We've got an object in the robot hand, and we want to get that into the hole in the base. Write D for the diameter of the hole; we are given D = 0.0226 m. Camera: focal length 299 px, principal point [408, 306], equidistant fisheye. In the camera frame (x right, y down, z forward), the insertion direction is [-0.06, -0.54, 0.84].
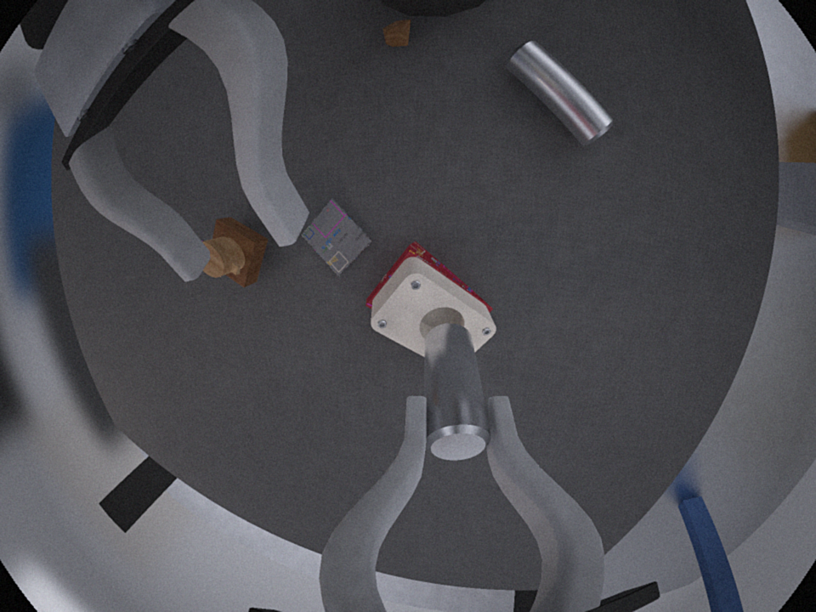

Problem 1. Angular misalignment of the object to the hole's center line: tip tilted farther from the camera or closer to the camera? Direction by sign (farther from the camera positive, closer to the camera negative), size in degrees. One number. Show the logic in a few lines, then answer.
Tip at [448, 339]
50 mm back along its center line: [456, 429]
If it were straight, that would be at [470, 429]
The difference has a component of 2.0 px closer to the camera
At about 1.46 px/mm, that's 2.0 / 1.46 = 1.4 mm
Its back end leans asin(1.4 / 50) = 2° that way, so its tip points farther from the camera
Answer: 2

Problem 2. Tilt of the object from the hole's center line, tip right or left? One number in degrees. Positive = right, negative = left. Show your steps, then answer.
Tip at [448, 339]
50 mm back along its center line: [456, 429]
If it were straight, that would be at [470, 429]
The difference has a component of 13.2 px left
At about 2.87 px/mm, that's 13.2 / 2.87 = 4.6 mm
Its back end leans asin(4.6 / 50) = 5° that way, so its tip points right
Answer: 5
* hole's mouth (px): [442, 326]
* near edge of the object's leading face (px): [444, 324]
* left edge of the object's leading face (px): [429, 343]
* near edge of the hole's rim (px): [437, 308]
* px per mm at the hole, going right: 2.0
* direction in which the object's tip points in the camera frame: [0.04, -0.54, 0.84]
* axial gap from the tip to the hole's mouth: 9.0 mm
